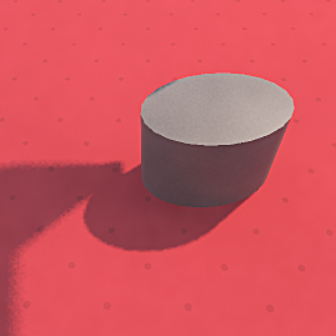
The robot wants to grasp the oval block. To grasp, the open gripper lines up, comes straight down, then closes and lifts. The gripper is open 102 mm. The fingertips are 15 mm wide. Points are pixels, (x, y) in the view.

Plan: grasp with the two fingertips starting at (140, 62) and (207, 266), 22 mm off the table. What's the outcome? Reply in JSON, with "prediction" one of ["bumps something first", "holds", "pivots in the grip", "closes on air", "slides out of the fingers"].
{"prediction": "holds"}
